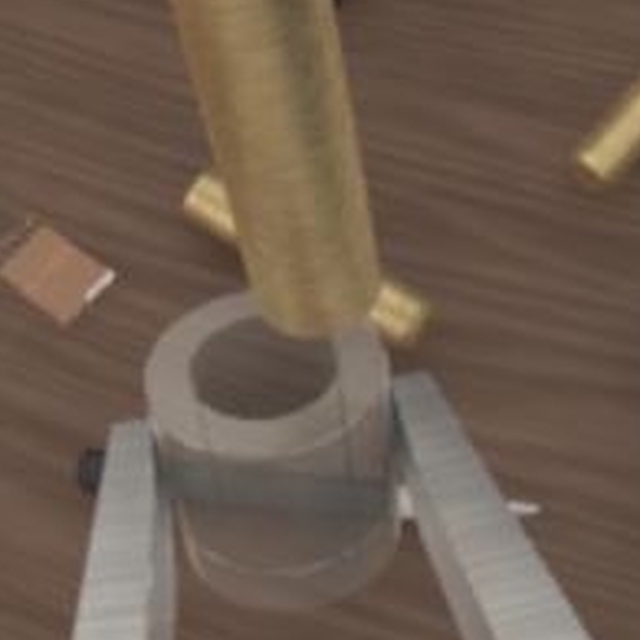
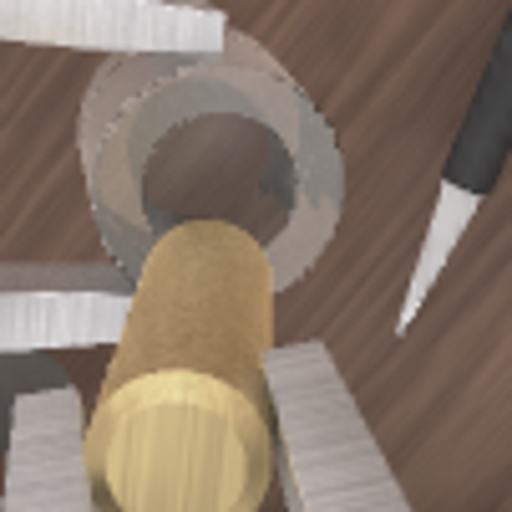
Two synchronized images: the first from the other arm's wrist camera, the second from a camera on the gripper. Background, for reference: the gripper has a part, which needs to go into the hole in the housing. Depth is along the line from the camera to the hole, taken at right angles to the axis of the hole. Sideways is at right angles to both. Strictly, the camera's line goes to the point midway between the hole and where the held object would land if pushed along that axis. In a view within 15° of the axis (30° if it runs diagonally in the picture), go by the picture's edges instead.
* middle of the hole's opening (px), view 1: [263, 365]
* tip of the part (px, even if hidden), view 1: [320, 298]
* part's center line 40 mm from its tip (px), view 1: [261, 39]
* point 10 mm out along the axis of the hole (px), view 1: [253, 307]
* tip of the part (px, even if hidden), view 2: [207, 279]
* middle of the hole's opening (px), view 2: [219, 189]
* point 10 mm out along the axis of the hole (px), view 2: [230, 210]
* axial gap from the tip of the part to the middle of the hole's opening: 11 mm
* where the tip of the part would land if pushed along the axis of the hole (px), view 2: [196, 251]
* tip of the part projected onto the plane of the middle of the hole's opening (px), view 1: [329, 365]
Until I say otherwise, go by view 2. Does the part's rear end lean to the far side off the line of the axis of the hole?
no
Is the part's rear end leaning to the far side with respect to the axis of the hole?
no
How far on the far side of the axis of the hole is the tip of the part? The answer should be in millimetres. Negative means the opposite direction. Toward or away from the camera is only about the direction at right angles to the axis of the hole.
6
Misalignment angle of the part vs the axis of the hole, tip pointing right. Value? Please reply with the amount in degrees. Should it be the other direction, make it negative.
6
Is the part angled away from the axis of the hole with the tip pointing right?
yes
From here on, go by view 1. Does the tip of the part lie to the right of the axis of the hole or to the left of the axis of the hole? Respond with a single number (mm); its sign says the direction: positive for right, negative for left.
8
